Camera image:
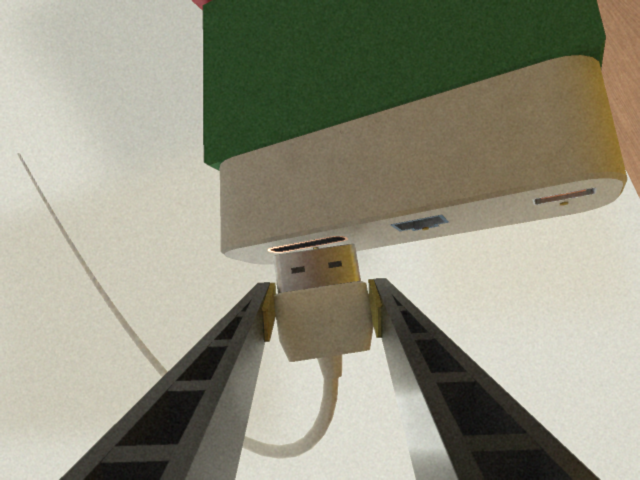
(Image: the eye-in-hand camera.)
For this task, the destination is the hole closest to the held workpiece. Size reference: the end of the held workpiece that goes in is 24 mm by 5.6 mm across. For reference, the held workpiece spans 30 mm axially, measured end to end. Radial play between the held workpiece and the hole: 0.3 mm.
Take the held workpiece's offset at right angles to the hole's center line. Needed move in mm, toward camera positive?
-4.3 mm
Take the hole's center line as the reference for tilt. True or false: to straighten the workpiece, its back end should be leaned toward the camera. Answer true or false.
true
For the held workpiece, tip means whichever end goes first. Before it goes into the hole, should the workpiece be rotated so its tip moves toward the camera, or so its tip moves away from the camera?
It should be rotated so its tip moves away from the camera.
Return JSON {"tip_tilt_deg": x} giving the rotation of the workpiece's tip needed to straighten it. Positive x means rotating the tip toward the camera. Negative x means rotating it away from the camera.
{"tip_tilt_deg": -4}
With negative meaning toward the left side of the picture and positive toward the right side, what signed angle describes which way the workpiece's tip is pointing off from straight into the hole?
-5°
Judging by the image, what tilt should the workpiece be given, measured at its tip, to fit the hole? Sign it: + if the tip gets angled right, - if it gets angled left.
5°
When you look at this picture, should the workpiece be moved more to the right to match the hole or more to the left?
left
